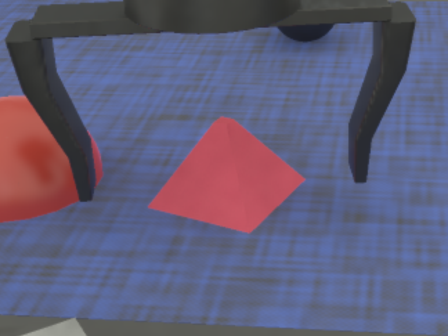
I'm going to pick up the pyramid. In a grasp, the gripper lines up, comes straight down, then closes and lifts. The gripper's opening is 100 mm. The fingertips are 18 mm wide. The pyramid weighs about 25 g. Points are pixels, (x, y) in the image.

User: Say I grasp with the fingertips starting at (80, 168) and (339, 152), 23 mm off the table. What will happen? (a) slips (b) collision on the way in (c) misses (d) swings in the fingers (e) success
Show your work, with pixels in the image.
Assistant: Way in: clear.
The fingers overlap it by 7 mm from their tips.
They meet a corner or a slope.
That's too steep for friction to hold.
Answer: a
